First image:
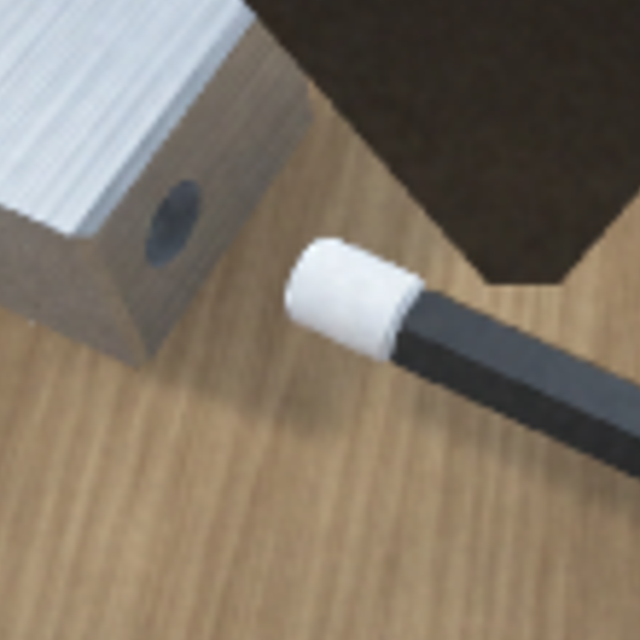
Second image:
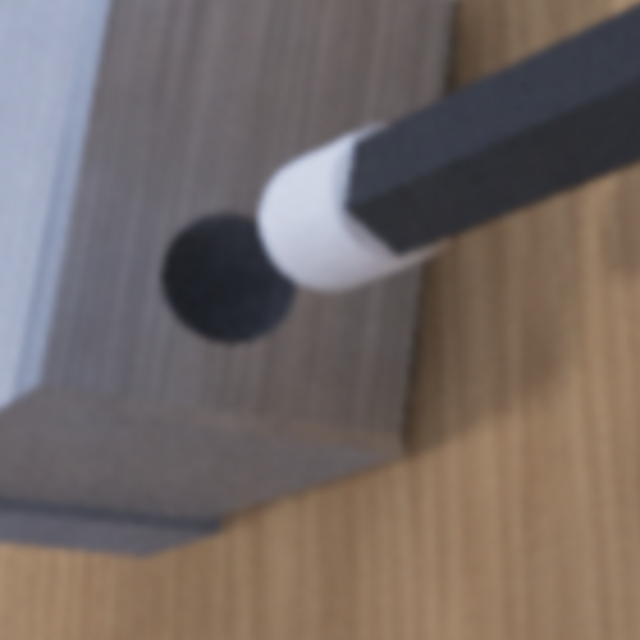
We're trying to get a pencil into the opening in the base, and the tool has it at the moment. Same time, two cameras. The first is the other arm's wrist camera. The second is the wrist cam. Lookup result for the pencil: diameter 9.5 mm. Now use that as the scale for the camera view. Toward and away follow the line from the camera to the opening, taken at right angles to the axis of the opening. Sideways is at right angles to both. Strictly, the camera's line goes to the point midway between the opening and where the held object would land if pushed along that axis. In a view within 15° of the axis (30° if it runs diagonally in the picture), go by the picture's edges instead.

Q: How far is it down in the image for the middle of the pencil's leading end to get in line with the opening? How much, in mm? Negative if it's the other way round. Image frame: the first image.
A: +0.5
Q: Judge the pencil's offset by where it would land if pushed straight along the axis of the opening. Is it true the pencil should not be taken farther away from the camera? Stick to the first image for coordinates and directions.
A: Yes
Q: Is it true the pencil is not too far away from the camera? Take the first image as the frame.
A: No
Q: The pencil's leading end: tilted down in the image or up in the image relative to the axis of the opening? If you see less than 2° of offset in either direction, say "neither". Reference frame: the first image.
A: neither
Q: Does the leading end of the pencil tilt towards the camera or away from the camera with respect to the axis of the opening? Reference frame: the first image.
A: towards
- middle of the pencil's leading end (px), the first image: (304, 275)
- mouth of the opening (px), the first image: (174, 223)
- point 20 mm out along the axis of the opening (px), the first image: (341, 296)
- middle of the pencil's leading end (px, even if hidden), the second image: (321, 226)
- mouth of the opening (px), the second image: (230, 278)
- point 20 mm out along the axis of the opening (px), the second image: (341, 220)
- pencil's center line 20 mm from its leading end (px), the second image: (463, 164)
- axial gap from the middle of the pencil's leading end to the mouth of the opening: 15.1 mm
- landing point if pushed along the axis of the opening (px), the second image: (239, 269)
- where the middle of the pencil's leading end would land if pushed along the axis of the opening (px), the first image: (179, 220)
